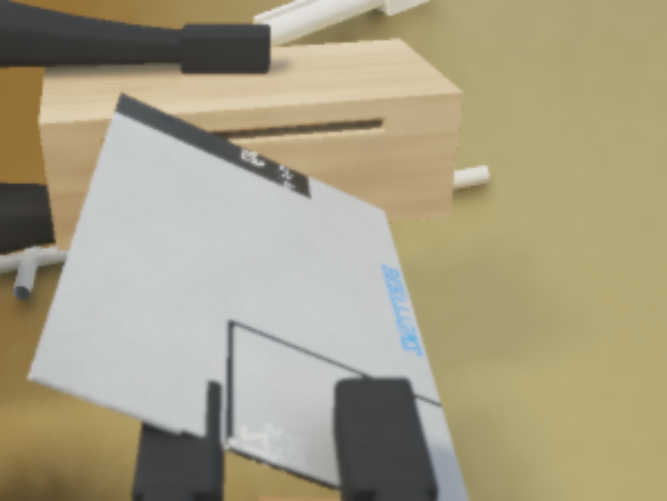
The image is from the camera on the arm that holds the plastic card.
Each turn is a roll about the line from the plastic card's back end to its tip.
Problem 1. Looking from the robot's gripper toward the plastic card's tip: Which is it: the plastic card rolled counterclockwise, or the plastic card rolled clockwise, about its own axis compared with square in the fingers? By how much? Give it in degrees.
27 deg clockwise
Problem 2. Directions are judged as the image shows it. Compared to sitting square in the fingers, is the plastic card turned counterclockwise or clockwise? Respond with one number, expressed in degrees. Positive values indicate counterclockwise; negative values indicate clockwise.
-27
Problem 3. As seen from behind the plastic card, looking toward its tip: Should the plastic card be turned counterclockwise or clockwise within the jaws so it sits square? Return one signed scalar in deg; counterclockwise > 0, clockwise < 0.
27
